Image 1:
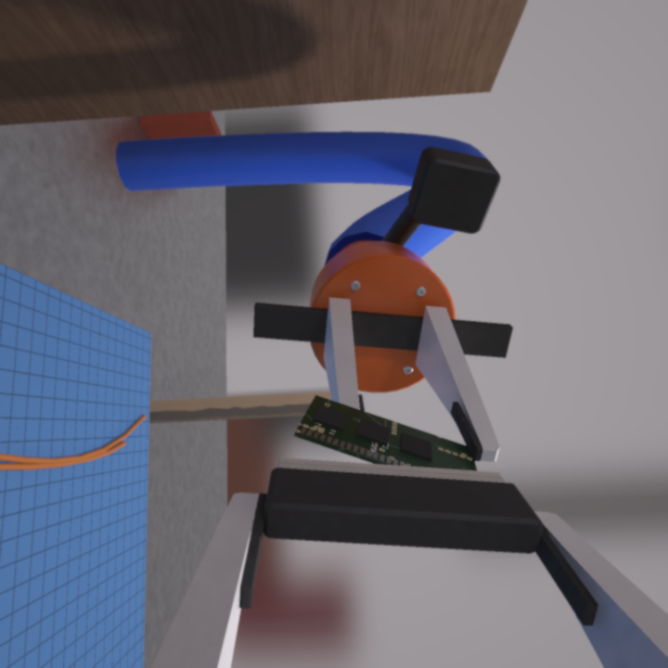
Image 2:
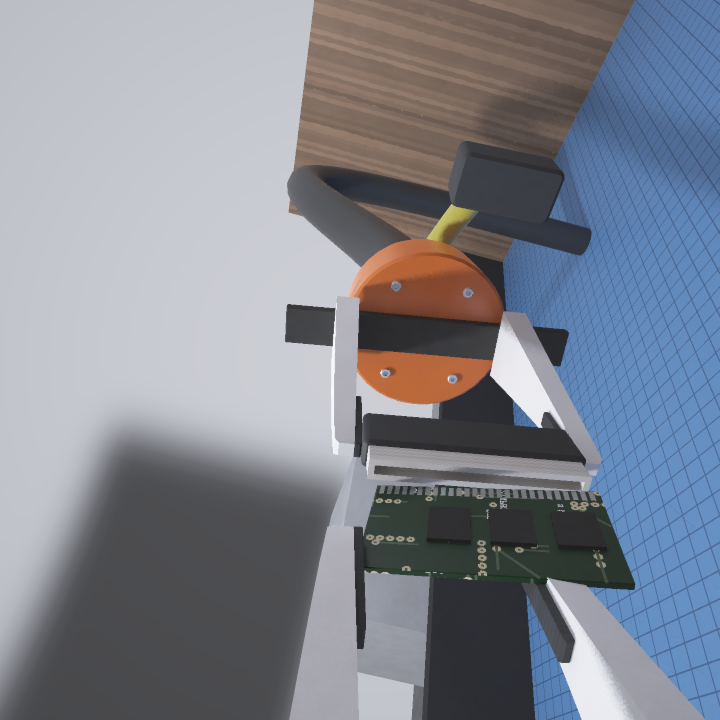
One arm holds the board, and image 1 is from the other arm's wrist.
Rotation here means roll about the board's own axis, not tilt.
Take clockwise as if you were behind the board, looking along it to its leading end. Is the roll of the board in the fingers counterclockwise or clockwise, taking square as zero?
Counterclockwise
